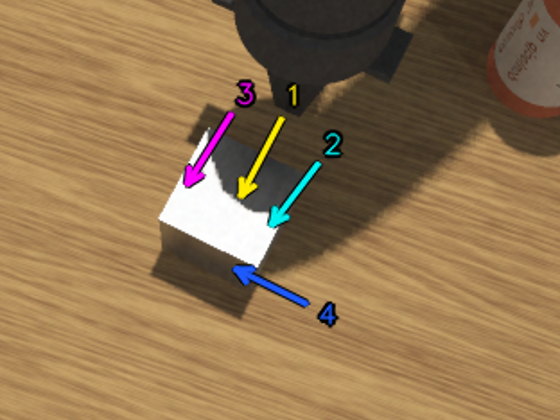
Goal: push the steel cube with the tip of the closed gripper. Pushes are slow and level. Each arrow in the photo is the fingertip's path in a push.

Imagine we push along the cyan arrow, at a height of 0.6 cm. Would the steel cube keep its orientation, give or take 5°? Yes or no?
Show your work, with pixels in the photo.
The push goes from [317, 164] to [272, 224].
In the photo, it goes mostly down.
The center of mass is at [229, 212]. Projected to the push's height, it's at [228, 224].
The push's line passes right of the center of mass.
Pushing down, right of the center of mass, turns it clockwise.
Answer: No
